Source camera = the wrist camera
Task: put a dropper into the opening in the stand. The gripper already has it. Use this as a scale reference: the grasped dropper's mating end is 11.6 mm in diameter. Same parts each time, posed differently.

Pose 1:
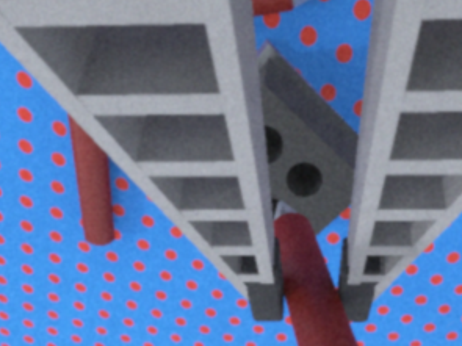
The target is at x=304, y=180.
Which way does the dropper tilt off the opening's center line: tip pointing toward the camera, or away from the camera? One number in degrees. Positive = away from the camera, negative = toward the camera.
1
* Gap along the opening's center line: 17.8 mm

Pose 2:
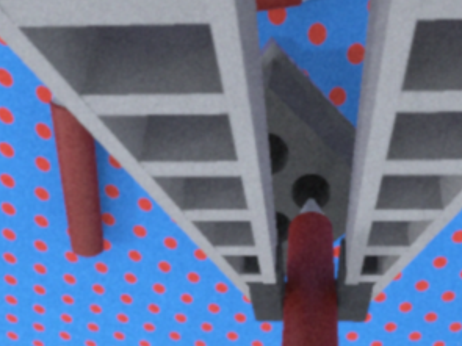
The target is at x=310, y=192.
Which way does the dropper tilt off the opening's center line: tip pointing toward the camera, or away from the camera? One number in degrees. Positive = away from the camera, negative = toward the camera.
0
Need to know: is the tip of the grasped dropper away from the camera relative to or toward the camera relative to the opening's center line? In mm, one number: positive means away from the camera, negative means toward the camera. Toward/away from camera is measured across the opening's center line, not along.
3.3
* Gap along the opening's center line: 0.2 mm

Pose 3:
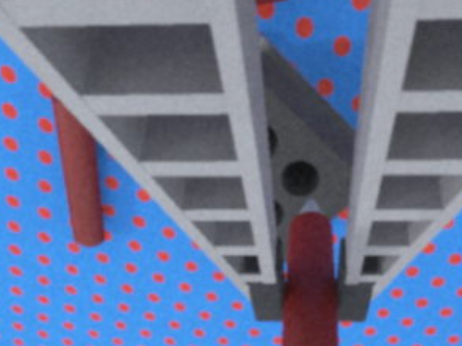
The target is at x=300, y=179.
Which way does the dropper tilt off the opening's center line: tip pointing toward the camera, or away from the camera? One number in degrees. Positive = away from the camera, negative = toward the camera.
0
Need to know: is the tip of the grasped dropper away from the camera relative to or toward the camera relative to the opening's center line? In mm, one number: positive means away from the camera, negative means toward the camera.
3.0
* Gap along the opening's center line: 9.9 mm

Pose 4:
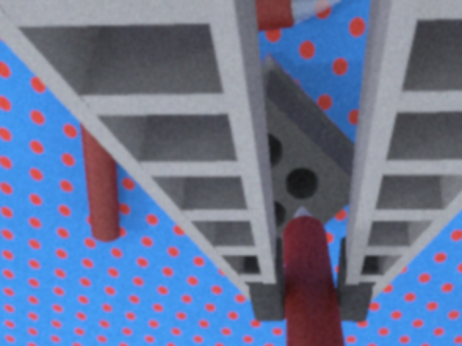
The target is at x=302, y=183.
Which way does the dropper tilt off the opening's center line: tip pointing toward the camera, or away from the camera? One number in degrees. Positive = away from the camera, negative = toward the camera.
4
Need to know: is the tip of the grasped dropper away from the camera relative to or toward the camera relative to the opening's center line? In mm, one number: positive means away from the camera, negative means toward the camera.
-4.8
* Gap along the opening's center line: 27.5 mm
